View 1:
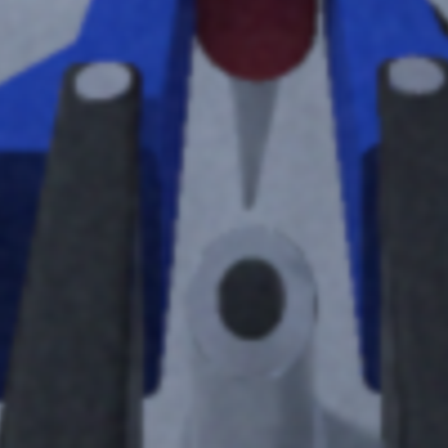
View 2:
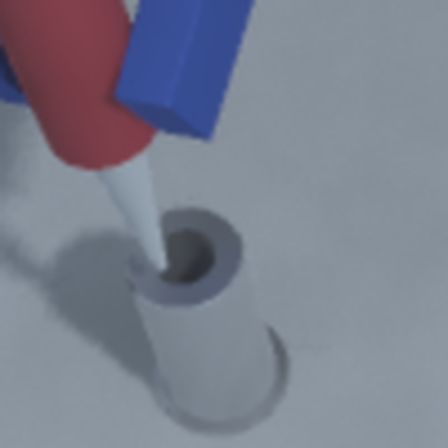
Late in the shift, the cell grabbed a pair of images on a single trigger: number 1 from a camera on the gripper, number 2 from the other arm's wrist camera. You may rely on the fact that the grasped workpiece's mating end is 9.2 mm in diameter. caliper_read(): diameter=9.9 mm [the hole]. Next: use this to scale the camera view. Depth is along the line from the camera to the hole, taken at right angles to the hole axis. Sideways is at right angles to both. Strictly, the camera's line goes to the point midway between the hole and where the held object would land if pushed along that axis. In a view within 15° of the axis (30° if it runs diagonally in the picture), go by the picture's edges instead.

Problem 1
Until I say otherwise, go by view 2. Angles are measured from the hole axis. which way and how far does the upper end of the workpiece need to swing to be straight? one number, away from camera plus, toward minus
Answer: -2°
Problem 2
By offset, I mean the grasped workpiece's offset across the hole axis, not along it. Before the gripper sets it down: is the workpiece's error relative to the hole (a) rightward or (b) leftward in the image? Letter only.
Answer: b
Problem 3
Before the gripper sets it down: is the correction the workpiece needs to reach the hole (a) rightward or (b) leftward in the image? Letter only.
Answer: a
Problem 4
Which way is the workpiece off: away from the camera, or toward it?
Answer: toward
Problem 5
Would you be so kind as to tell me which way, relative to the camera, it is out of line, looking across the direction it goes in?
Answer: Toward the camera
